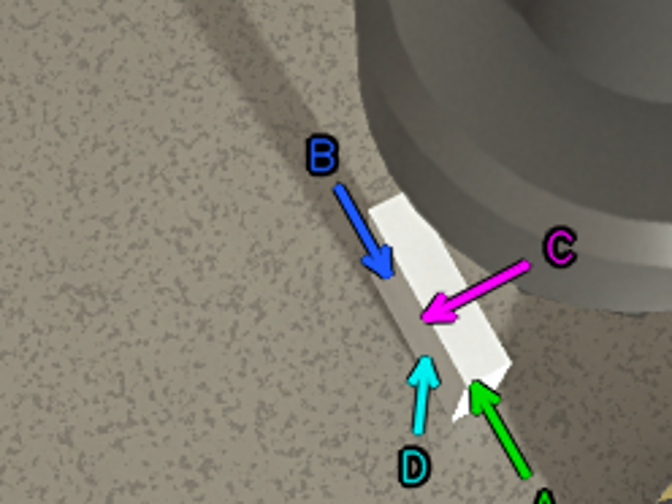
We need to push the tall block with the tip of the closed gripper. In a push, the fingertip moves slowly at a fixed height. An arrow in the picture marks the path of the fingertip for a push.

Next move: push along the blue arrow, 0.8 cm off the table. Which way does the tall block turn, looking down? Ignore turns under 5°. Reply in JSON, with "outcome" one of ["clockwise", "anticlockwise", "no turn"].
{"outcome": "no turn"}
